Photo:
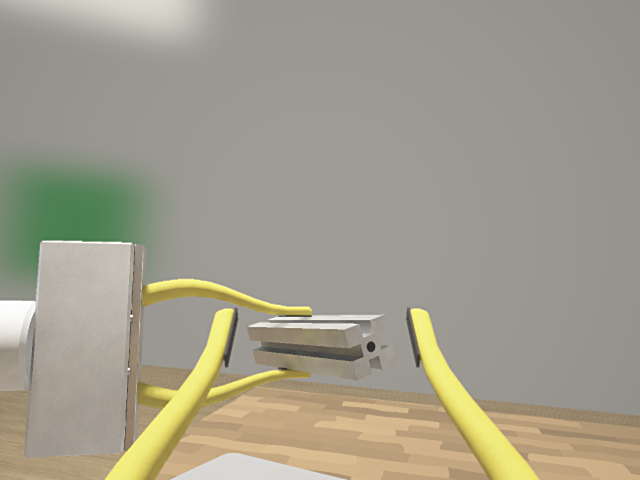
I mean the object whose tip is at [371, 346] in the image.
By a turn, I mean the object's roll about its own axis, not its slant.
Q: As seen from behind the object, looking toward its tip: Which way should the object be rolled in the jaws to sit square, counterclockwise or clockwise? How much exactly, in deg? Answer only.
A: 16 degrees counterclockwise
